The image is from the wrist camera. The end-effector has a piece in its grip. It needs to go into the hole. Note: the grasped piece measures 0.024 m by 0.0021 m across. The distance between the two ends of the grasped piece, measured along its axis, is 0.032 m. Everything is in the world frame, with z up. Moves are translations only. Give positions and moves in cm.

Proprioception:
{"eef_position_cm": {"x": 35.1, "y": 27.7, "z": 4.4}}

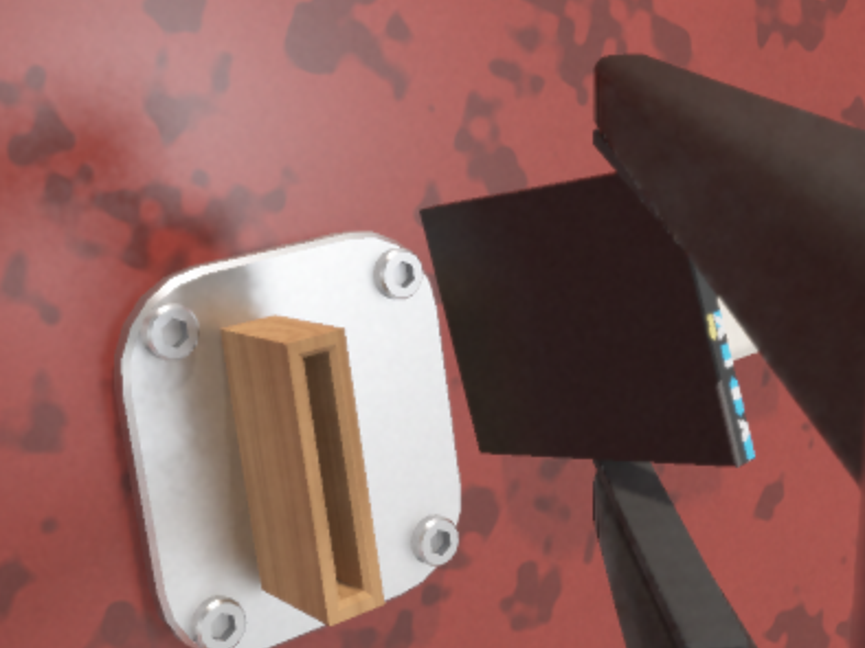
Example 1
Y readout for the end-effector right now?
27.7
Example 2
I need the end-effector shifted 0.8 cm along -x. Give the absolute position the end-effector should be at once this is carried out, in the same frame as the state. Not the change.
{"x": 34.3, "y": 27.7, "z": 4.4}
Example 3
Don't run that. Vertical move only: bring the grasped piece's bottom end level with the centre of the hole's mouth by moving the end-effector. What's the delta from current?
{"x": 0.0, "y": 0.0, "z": -0.8}
